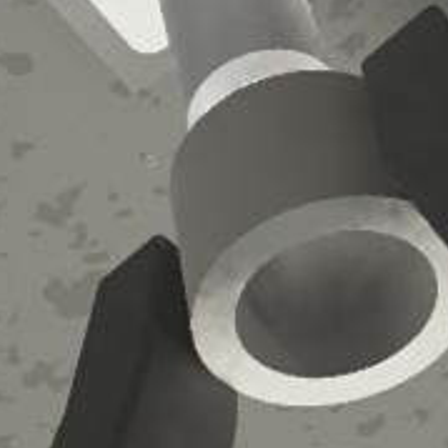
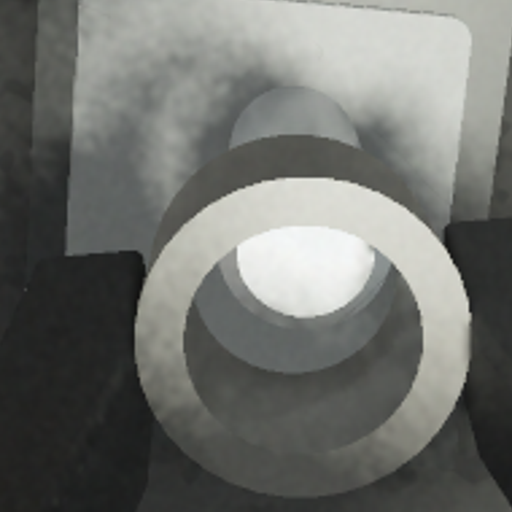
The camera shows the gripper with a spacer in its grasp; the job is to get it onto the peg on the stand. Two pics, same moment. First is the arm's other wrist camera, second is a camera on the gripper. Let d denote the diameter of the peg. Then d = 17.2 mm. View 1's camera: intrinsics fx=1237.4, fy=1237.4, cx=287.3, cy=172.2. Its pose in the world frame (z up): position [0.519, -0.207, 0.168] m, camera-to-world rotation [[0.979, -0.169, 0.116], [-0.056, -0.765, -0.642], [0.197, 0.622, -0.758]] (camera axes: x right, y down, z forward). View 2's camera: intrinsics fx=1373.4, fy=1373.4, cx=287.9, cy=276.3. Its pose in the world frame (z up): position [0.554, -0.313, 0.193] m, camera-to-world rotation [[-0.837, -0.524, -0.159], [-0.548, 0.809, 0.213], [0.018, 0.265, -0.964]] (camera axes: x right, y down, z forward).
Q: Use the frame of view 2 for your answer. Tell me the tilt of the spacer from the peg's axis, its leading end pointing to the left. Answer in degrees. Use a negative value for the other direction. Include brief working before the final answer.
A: Leading end at x=294, y=276
10 mm back along its center line: x=299, y=309
If it were straight, that would be at x=296, y=308
The difference has a component of 2.0 px to the right
At about 12.09 px/mm, that's 2.0 / 12.09 = 0.2 mm
Its tail end leans asin(0.2 / 10) = 1° that way, so its leading end points to the left
=> 1
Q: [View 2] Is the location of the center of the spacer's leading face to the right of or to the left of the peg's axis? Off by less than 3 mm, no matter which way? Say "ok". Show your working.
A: Leading end at x=294, y=276, peg at x=305, y=250
Gap along the axis ≈ 9.3 mm
Pushed straight on, it lands at x=292, y=250
Its miss has a component of 13.7 px to the left
Scale that way ≈ 10.39 px/mm
Offset = 13.7 / 10.39 = 1.3 mm
=> ok
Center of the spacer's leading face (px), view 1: x=298, y=175
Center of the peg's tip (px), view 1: x=270, y=128
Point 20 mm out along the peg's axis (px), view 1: x=310, y=255
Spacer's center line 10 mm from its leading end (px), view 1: x=318, y=242
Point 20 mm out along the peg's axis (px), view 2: x=313, y=310
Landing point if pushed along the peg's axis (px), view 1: x=280, y=120
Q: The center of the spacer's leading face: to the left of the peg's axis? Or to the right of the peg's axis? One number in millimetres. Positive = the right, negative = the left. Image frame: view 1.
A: 1.2
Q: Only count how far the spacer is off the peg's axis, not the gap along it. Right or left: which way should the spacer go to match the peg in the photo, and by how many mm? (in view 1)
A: Left, 1.2 mm
